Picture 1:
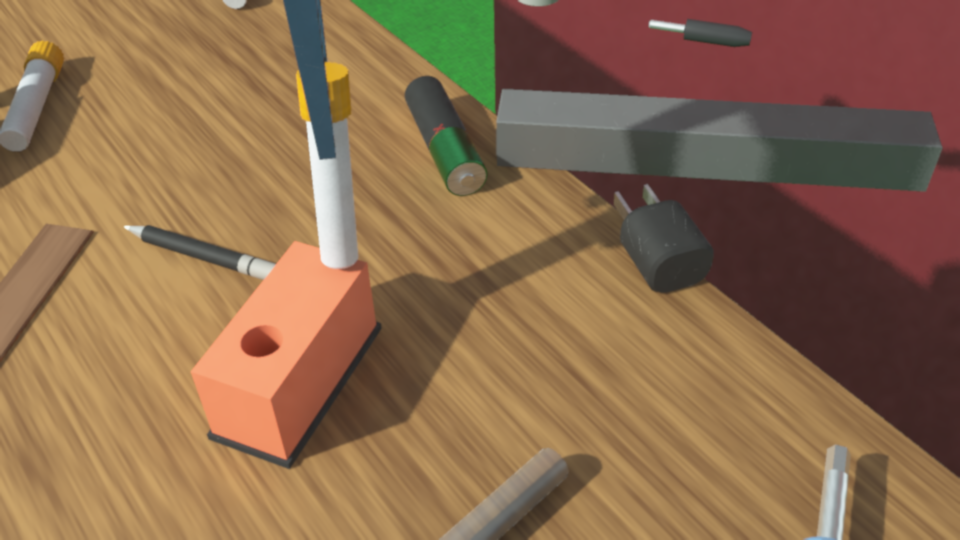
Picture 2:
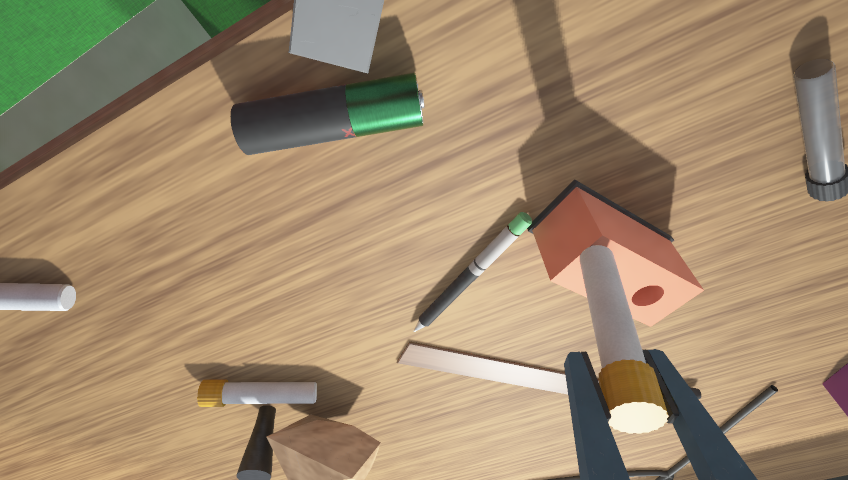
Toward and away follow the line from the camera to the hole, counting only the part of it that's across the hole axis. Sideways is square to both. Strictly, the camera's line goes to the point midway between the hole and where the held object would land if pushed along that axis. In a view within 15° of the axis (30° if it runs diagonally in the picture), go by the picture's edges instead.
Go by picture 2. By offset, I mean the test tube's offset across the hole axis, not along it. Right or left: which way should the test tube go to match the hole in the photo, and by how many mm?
Right, 11 mm
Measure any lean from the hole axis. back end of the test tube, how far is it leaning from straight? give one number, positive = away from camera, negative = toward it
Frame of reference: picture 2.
-8°
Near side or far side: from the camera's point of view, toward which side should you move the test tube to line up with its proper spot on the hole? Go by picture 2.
Far side
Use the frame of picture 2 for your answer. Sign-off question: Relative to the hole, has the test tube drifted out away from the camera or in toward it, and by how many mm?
In toward the camera, 39 mm
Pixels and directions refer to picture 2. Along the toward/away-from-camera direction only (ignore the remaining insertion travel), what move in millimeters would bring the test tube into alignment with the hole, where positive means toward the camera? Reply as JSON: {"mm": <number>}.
{"mm": -39}
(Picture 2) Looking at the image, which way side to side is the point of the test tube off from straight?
Right
